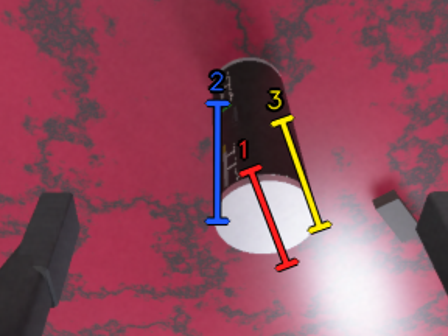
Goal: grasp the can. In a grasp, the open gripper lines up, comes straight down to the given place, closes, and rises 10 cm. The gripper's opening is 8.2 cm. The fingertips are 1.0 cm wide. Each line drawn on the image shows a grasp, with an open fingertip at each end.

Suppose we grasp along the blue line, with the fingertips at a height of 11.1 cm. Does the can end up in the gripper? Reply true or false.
false
